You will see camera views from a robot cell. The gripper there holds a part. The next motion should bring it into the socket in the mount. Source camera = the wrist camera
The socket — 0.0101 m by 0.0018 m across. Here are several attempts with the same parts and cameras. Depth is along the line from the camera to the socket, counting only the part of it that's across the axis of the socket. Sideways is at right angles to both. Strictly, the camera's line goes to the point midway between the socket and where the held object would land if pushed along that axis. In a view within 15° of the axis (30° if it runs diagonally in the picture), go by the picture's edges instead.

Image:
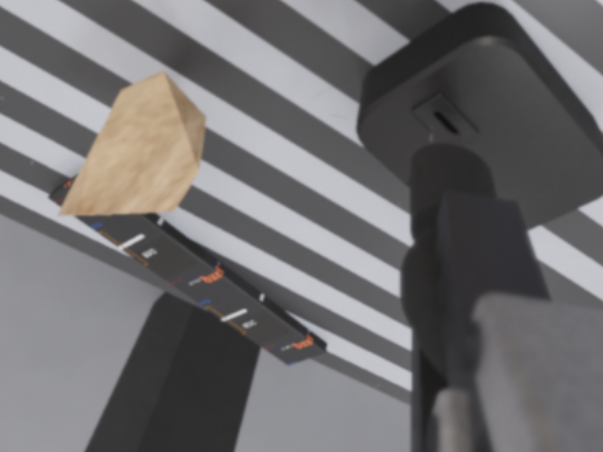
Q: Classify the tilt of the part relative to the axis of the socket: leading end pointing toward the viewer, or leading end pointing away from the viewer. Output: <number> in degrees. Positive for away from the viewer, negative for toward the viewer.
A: 8

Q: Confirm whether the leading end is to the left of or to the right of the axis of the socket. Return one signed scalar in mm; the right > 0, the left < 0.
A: 0.0

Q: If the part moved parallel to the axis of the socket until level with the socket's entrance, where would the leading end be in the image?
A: (445, 124)

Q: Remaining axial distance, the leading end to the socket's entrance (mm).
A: 3.5 mm

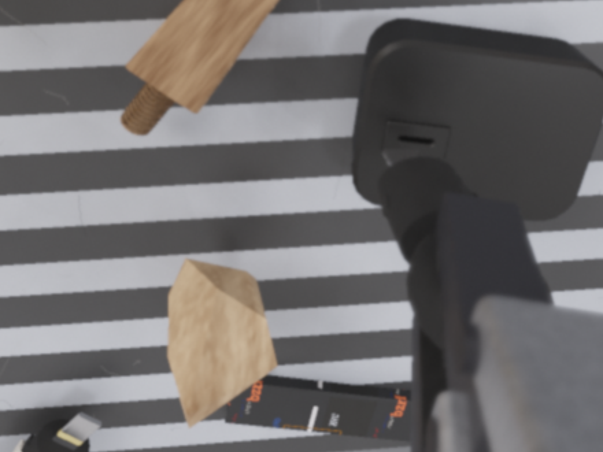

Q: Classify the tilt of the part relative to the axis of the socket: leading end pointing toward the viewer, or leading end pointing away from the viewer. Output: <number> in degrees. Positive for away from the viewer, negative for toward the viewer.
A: 2

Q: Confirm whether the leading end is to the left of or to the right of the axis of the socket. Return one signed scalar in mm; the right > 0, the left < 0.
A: -5.1

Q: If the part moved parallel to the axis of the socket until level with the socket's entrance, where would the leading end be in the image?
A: (397, 140)

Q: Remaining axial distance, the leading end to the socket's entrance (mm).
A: 6.0 mm

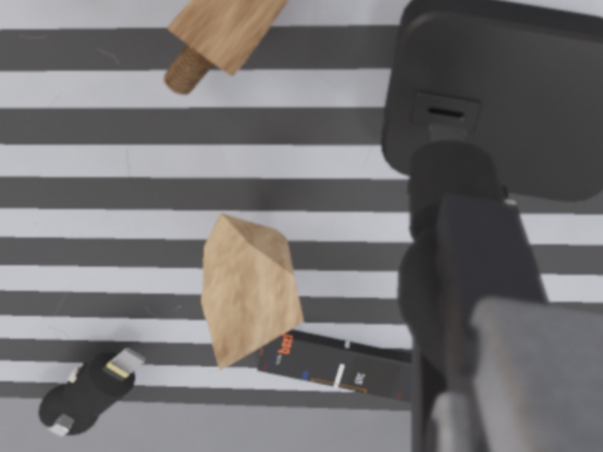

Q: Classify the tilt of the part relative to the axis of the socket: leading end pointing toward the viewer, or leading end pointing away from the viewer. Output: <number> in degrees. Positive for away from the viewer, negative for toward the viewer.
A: 0

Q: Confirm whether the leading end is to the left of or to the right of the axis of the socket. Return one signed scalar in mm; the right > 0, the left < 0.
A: 0.0

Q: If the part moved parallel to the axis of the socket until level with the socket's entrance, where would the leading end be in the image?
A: (445, 113)

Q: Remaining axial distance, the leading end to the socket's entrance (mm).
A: 7.7 mm

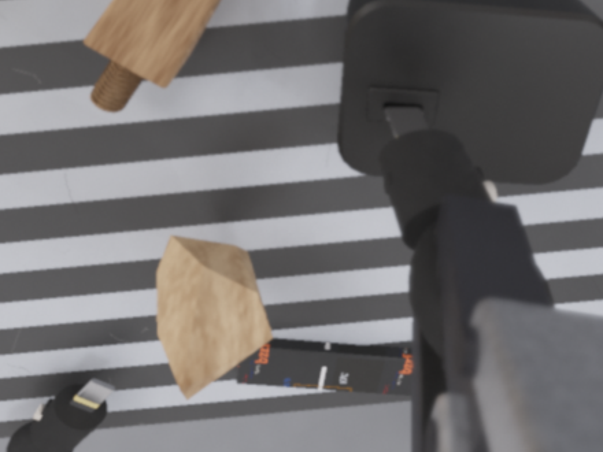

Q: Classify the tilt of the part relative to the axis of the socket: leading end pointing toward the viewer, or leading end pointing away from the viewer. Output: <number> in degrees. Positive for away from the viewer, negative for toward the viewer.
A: -7

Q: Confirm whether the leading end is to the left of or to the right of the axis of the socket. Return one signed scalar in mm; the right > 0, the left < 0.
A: -0.1

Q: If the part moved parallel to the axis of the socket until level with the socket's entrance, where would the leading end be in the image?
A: (402, 107)

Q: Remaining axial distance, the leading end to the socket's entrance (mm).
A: 1.1 mm

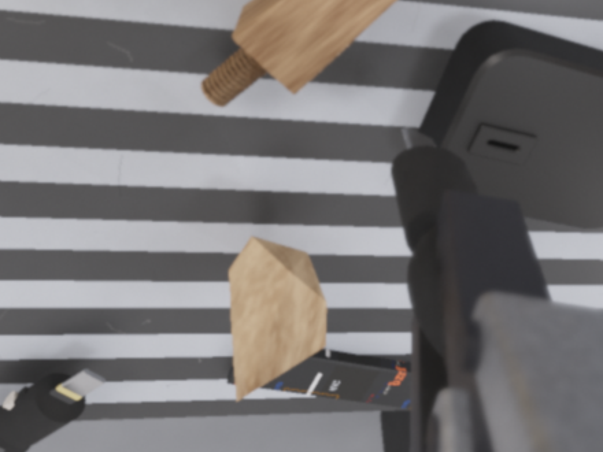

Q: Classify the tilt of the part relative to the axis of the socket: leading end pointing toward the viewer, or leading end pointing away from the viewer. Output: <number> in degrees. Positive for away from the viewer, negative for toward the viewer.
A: 3

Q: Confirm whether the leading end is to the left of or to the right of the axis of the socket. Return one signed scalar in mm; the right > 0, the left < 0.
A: -20.9

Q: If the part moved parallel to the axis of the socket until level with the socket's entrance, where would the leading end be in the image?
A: (416, 129)

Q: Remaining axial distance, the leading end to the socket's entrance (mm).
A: 2.5 mm

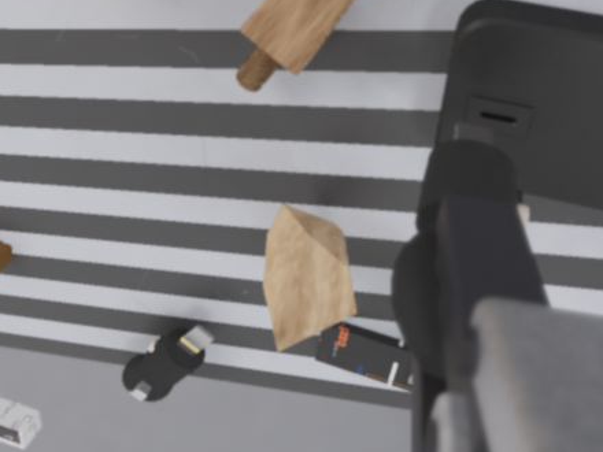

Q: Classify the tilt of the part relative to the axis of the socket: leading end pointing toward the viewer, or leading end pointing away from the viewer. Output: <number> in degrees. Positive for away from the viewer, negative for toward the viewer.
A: -1

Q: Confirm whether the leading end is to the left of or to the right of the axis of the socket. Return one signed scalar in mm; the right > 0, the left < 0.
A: -6.4

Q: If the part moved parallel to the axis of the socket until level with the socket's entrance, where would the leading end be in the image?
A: (475, 107)

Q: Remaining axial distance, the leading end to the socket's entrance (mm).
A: 11.4 mm

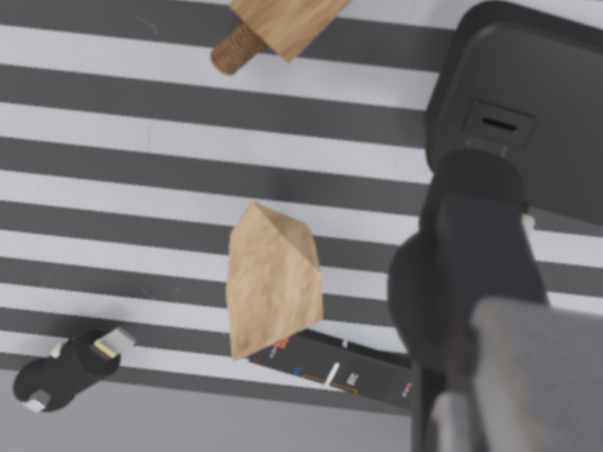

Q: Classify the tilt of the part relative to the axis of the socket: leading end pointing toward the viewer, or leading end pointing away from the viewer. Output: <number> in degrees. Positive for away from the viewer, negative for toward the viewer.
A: 8

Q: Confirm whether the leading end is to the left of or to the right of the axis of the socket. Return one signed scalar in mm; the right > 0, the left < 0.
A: -4.7

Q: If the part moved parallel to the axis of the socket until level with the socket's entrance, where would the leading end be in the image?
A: (483, 129)

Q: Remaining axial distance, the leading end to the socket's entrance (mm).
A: 7.1 mm
